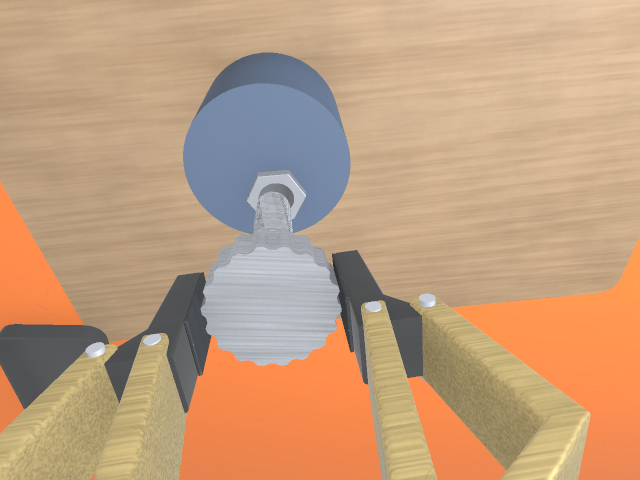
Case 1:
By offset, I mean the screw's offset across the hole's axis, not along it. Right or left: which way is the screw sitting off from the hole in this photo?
left
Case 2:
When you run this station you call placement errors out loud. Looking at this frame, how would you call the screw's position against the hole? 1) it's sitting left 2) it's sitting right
1
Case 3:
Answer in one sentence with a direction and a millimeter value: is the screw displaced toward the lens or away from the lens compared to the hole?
It is displaced 3 mm away from the lens.
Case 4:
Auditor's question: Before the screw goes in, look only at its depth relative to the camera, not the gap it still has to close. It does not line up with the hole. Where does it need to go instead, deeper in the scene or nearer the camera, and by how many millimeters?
Nearer the camera, 3 mm
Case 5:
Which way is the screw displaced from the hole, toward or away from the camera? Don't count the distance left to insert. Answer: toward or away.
away
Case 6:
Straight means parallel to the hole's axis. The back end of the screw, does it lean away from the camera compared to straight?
No
